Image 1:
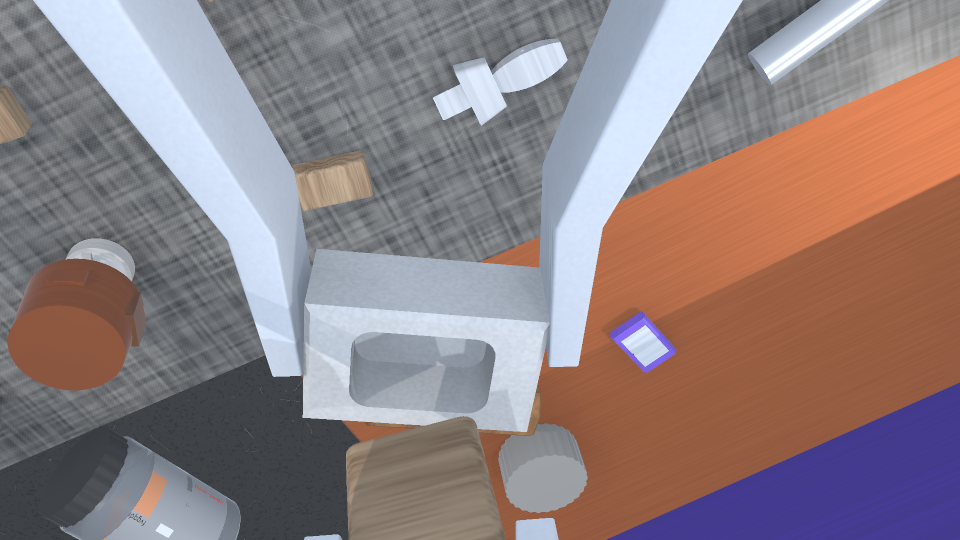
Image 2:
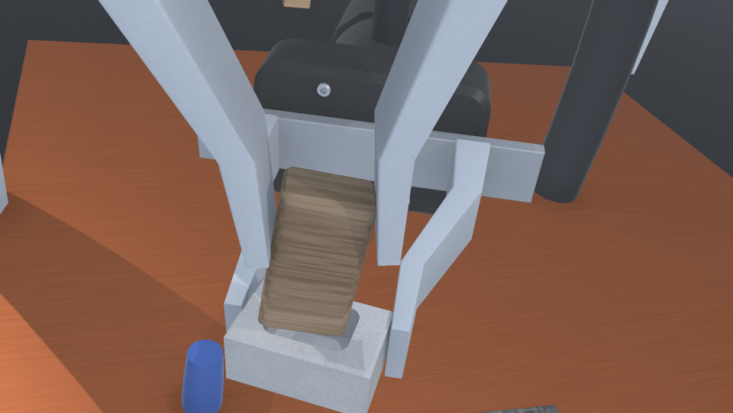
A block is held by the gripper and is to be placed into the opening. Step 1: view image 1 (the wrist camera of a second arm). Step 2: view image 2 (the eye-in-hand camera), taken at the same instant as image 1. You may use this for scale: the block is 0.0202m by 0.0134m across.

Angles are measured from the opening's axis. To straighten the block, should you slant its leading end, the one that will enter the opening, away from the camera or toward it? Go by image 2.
away
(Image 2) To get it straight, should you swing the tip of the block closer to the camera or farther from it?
farther
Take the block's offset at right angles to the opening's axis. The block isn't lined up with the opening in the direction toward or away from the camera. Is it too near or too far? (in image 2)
Too near
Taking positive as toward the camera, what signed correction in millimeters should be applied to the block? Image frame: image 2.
-8.2 mm
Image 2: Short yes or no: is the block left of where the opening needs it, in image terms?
Yes
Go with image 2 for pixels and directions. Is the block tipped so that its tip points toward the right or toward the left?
Its tip points toward the left.
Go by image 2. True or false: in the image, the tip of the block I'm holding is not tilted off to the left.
False
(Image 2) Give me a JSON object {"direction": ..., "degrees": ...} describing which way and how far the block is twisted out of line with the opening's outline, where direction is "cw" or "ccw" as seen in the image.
{"direction": "ccw", "degrees": 18}
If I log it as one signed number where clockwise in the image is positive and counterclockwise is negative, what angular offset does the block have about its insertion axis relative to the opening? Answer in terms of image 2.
-18°
